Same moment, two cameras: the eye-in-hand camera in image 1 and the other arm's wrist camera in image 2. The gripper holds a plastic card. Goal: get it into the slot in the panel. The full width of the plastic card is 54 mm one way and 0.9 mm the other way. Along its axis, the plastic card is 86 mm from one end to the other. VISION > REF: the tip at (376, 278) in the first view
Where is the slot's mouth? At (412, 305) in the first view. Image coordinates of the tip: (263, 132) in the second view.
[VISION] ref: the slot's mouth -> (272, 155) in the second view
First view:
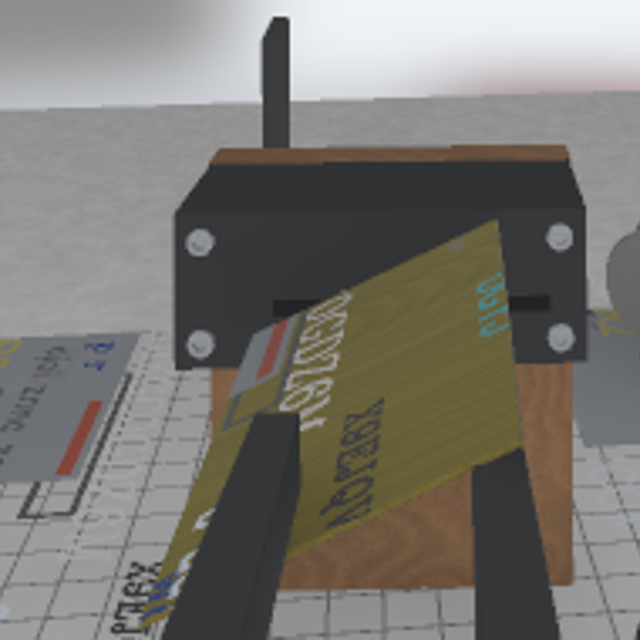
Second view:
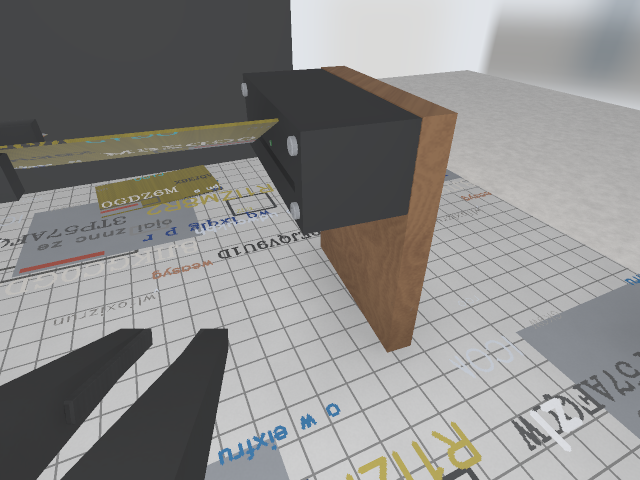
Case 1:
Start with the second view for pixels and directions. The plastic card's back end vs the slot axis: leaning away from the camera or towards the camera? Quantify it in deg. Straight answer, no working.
0.0 degrees
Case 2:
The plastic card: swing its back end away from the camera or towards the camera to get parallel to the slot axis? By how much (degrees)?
0.0 degrees
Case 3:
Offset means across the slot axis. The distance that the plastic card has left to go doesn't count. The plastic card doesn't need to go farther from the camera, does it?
No, it doesn't.
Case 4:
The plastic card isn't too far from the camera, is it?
Yes, it is.
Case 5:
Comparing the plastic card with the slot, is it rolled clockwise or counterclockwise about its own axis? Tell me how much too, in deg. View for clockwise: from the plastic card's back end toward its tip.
24.7 degrees counterclockwise
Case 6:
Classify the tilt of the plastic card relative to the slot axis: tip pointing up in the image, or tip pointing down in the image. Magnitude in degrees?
0.0 degrees
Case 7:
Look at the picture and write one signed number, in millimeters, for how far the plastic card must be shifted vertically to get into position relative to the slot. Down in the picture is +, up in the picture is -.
+8.1 mm
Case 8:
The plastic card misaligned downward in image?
No
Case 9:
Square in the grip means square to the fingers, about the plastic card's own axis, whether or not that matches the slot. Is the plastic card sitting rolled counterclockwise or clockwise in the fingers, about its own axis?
Counterclockwise
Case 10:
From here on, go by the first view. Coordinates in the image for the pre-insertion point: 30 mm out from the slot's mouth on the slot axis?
(406, 374)
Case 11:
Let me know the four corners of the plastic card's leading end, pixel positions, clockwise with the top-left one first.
(259, 331), (490, 221), (491, 225), (261, 335)
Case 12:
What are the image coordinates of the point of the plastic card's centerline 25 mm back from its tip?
(367, 331)
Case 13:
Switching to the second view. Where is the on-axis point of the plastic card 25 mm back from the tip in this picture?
(192, 140)
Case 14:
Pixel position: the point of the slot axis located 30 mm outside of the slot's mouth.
(185, 166)
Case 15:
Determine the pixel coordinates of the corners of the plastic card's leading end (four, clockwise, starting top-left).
(253, 139), (277, 119), (278, 122), (254, 141)
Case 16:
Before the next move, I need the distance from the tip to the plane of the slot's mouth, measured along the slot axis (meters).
0.0010
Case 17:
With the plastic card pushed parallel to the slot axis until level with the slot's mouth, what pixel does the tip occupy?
(266, 132)
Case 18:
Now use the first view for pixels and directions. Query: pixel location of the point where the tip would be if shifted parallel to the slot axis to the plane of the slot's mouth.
(376, 276)
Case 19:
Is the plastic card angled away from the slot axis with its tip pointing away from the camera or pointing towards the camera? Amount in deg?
0.0 degrees
